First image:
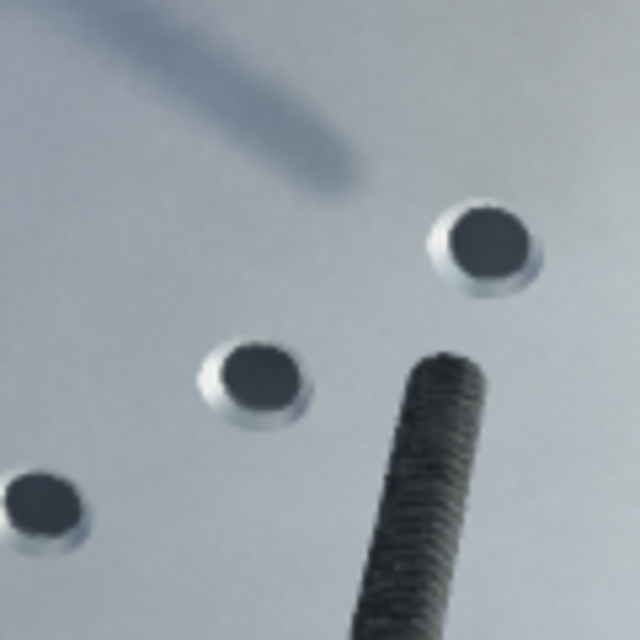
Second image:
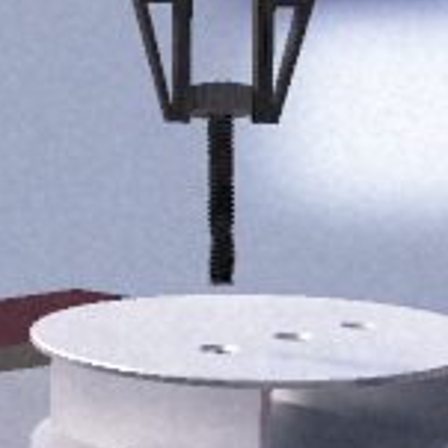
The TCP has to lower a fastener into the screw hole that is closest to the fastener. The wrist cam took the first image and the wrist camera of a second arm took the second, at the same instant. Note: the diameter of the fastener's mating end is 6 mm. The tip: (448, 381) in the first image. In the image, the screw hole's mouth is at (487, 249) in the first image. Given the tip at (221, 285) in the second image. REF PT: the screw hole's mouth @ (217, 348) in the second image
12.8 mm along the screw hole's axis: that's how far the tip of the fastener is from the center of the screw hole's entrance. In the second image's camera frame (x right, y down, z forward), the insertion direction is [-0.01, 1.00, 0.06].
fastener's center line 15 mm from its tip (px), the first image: (417, 530)
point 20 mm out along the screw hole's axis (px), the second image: (219, 253)
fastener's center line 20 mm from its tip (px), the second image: (221, 191)
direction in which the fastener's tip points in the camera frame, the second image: [0.00, 0.99, -0.13]
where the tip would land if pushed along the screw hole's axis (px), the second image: (220, 344)
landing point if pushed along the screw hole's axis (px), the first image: (472, 296)

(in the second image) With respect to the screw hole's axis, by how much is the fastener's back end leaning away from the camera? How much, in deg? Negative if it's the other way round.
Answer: 10.8

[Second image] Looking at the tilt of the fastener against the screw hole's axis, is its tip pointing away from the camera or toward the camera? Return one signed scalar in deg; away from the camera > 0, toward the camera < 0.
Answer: -10.8

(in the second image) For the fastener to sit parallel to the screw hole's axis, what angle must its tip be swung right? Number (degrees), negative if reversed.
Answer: -1.7

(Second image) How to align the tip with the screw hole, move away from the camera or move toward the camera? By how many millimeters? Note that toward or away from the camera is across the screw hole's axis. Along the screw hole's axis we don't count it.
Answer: 4 mm toward

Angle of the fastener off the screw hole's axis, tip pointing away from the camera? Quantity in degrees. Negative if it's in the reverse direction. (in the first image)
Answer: -10.5

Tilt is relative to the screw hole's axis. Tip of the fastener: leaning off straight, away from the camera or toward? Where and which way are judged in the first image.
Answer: Toward
